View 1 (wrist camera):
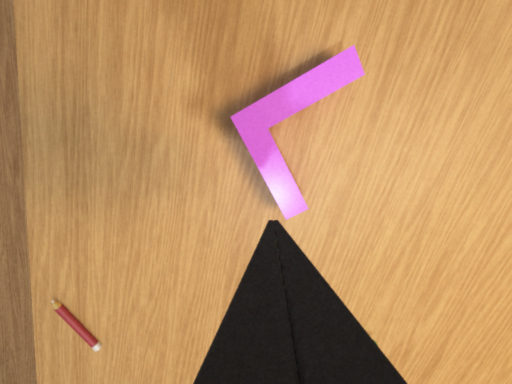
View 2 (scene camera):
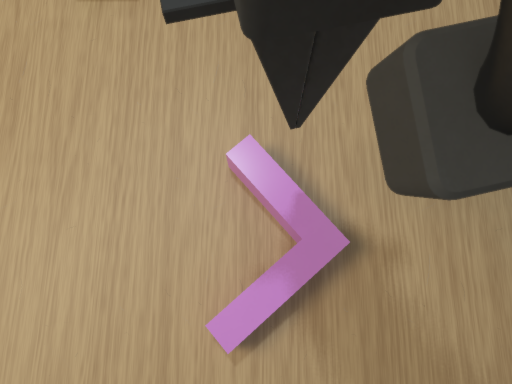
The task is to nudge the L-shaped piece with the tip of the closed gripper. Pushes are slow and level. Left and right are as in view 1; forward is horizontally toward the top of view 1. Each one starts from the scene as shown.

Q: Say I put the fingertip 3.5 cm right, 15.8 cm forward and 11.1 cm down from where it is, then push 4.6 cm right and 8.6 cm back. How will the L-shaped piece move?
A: It slides, and turns clockwise by about 35° (seen from above).

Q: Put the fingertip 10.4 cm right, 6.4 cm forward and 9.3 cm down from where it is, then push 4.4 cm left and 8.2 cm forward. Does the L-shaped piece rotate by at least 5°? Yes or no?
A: Yes

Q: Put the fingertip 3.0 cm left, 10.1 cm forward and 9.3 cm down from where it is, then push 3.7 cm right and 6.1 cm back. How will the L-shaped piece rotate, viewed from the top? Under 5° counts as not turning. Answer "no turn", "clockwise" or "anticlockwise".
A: anticlockwise

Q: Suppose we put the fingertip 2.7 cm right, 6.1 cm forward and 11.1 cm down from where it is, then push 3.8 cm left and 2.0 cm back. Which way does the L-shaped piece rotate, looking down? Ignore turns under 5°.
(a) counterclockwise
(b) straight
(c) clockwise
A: b

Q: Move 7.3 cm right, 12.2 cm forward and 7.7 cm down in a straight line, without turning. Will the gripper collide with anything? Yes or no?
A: No

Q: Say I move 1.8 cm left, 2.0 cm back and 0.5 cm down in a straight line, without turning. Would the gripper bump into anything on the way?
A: No.
